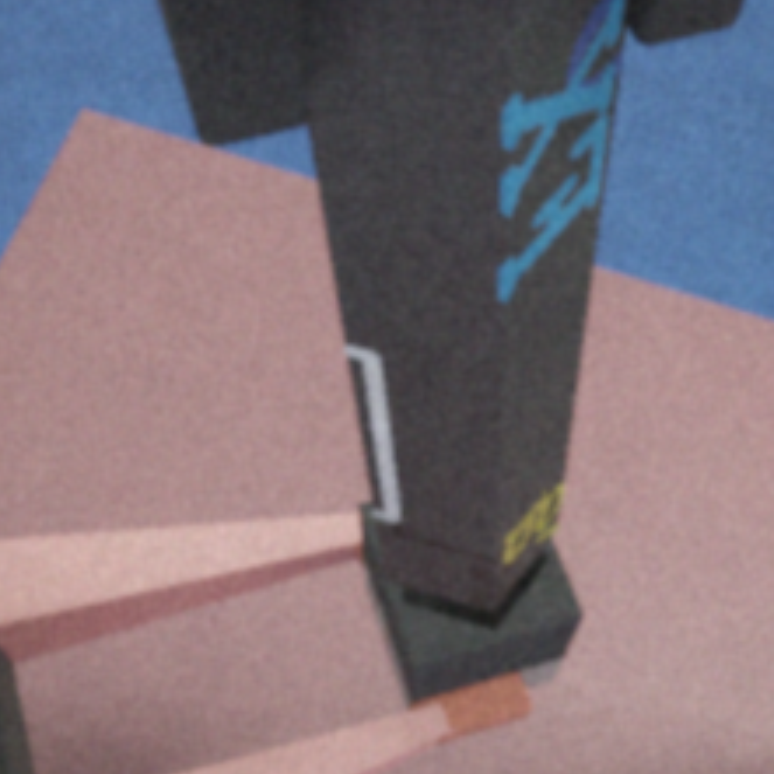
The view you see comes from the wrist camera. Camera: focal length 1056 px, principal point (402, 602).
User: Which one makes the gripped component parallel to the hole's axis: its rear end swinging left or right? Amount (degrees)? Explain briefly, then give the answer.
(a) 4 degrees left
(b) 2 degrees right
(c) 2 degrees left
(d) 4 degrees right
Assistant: Leading end at (463, 533)
50 mm back along its center line: (457, 324)
If it were straight, that would be at (485, 356)
The difference has a component of 32.5 px left
At about 8.49 px/mm, that's 32.5 / 8.49 = 3.8 mm
Its rear end leans asin(3.8 / 50) = 4° that way, so its leading end points right
So: d
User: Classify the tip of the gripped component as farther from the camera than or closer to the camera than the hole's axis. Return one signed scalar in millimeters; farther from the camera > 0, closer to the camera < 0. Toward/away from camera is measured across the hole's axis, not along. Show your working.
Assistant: Leading end at (463, 533), hole at (468, 557)
Gap along the axis ≈ 28.6 mm
Pushed straight in, it lands at (454, 596)
Its miss has a component of 40.8 px closer to the camera
Scale that way ≈ 4.93 px/mm
Offset = 40.8 / 4.93 = 8.3 mm
So: -8.3
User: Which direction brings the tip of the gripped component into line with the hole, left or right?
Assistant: Right
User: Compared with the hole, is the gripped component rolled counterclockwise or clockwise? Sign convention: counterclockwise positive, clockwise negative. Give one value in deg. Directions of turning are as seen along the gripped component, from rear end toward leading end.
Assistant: -1
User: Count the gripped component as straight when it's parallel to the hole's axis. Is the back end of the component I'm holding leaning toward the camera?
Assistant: No.
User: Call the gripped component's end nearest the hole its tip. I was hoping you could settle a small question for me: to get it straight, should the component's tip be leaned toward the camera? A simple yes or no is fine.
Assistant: No
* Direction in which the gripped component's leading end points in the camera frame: [0.06, 0.44, 0.90]
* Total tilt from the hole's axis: 6 degrees
